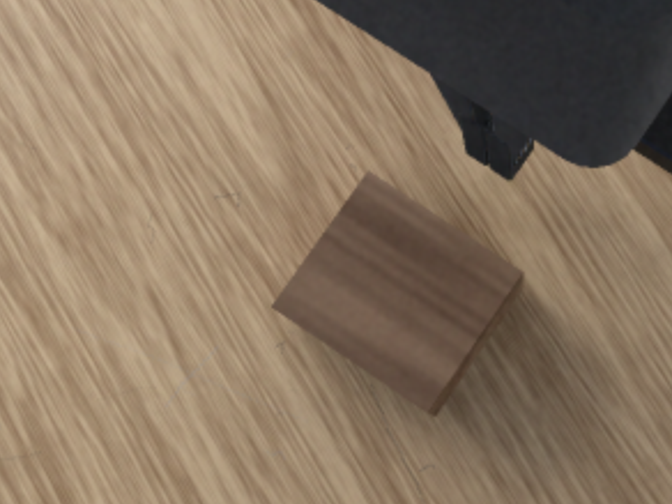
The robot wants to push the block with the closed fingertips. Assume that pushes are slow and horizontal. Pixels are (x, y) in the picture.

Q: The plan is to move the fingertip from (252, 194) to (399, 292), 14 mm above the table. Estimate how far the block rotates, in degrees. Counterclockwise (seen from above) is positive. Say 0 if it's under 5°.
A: 0
